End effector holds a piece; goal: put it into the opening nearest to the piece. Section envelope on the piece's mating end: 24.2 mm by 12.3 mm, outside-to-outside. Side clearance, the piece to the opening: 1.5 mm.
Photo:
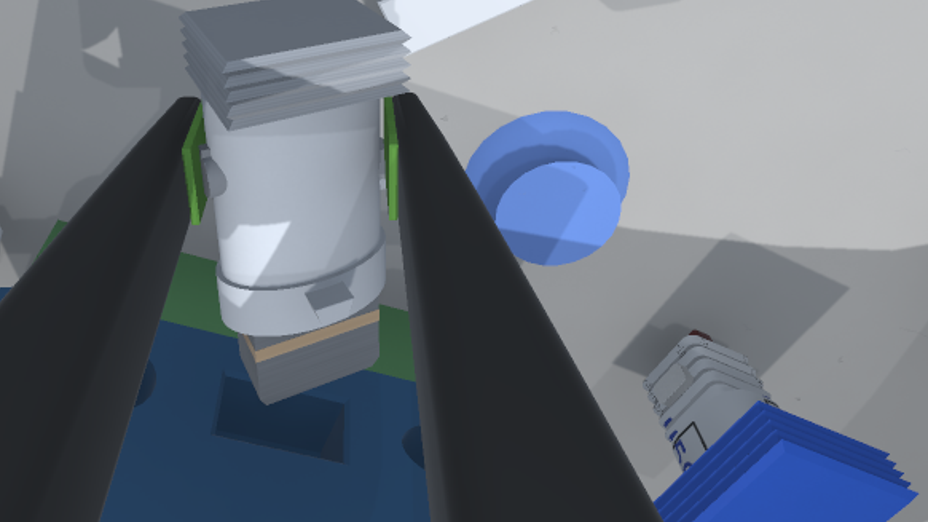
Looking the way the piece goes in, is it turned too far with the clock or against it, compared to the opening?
Against it

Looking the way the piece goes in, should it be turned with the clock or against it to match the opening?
With it

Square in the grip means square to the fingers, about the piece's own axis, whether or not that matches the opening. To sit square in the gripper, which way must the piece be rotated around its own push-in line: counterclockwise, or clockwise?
It must be rotated clockwise, by 24.3 degrees.

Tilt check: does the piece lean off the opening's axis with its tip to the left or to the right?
right

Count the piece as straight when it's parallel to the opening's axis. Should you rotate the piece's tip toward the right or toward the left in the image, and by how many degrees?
Toward the left, 19.7°

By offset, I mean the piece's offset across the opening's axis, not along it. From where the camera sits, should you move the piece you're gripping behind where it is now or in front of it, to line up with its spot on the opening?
Behind

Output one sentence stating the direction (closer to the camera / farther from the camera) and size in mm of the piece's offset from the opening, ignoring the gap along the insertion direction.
The piece is 3.7 mm closer to the camera.

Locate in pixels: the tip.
x=310, y=365

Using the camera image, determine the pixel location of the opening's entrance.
x=284, y=415

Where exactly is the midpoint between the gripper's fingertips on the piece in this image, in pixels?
x=299, y=125

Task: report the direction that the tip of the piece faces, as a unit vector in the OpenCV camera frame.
[0.01, 0.90, 0.44]

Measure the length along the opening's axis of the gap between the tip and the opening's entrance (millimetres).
19.0

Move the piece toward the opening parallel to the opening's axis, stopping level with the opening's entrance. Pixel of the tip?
x=281, y=430

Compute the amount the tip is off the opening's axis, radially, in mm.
3.8
